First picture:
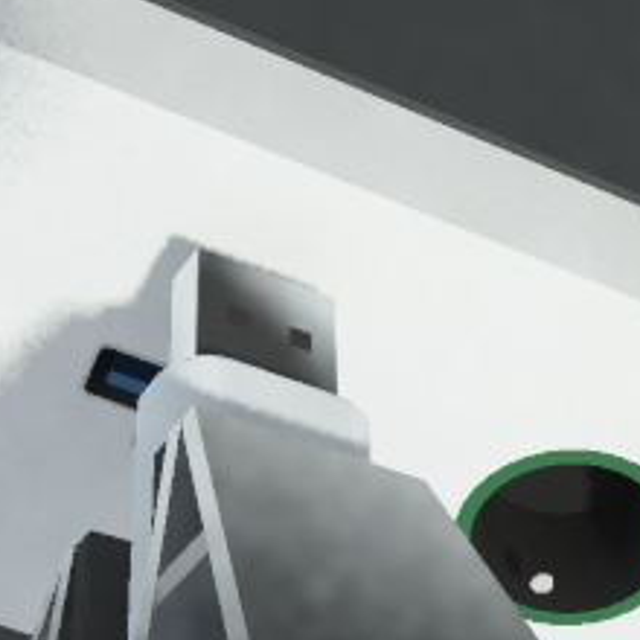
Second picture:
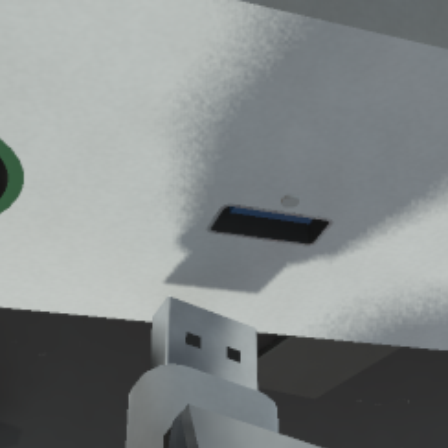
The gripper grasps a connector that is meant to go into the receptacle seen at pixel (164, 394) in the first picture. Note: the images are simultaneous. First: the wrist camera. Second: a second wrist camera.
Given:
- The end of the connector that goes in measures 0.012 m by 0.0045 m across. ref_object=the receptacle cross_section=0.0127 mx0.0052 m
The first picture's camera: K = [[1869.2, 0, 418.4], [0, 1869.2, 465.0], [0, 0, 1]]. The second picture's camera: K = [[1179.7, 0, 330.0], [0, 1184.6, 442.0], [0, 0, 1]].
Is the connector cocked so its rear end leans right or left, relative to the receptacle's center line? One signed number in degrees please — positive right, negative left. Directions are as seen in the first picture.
8
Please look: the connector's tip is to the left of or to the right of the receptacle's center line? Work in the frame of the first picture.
right
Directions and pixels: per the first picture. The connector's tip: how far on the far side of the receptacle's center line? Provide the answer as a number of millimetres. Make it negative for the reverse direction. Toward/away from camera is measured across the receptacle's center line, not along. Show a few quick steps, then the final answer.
The first picture: tip at (254, 287), receptacle at (164, 394)
The second picture: tip at (205, 321), receptacle at (270, 225)
Let g be the gap along the axis, d the offset away from the first picture's camera, and s the offset to the right in the first picture
s ≈ 5.5 mm
In the first picture it looks -9.4 mm out along the axis: 0.62 g + 0.79 d - 0.02 s = -9.4
In the second picture it looks 10.4 mm out along the axis: 0.86 g - 0.49 d - 0.14 s = 10.4
Solving: g = 4.3 mm, d = -15.2 mm
Answer: -15.2
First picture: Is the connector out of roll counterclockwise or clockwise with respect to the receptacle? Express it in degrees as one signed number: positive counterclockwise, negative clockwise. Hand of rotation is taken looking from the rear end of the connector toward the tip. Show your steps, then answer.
Across its tip, its midline runs from (184, 262) to (322, 312)
Matched to the receptacle, that would run from (180, 268) to (327, 306)
So it's rolled about 8° clockwise
Answer: -8
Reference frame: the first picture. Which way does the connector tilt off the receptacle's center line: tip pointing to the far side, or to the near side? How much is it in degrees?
near side, 14 degrees
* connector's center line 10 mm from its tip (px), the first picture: (255, 390)
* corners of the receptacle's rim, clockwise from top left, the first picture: (101, 344), (247, 397), (225, 441), (82, 390)
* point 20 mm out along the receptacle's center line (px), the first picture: (130, 554)
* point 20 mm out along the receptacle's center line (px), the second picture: (290, 390)
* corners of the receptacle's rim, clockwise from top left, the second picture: (225, 205), (331, 220), (311, 244), (208, 230)
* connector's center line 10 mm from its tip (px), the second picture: (204, 387)
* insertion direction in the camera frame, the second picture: [-0.13, -0.93, 0.35]
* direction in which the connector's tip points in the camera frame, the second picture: [-0.05, -0.81, 0.58]
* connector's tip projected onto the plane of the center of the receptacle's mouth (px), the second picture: (201, 290)
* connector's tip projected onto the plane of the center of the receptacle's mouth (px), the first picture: (259, 257)
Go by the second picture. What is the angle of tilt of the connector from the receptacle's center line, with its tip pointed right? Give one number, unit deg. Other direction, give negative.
4
